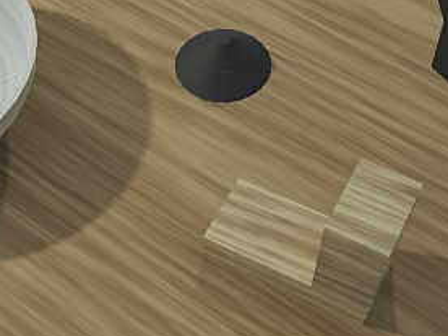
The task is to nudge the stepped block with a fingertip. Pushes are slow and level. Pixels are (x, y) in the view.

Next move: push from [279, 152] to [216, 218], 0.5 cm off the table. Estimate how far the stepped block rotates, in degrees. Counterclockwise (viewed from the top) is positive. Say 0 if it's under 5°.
29
